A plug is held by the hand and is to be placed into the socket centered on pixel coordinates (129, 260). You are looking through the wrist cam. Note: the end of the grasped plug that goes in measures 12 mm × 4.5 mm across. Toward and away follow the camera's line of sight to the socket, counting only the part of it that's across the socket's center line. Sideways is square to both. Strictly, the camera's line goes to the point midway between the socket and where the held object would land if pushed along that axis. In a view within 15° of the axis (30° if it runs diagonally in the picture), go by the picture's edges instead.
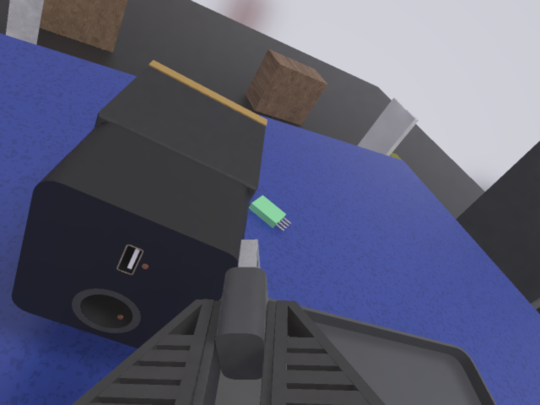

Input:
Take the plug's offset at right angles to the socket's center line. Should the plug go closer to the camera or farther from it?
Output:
Farther

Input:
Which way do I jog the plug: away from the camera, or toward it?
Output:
away

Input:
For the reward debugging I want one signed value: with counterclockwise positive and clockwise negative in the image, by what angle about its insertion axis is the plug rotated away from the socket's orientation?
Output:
30°

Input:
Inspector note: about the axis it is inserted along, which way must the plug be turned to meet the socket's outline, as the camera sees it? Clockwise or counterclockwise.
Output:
clockwise

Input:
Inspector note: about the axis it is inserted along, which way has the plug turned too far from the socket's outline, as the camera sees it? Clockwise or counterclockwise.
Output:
counterclockwise

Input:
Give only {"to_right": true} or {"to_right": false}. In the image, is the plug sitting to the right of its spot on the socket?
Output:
{"to_right": true}

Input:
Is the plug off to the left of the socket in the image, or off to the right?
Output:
It's off to the right.

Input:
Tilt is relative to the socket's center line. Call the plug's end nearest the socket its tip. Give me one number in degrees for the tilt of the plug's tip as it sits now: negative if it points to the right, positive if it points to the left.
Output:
+2°

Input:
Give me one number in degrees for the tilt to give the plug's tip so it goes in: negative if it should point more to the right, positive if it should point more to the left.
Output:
-2°

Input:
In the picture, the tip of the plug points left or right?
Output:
left
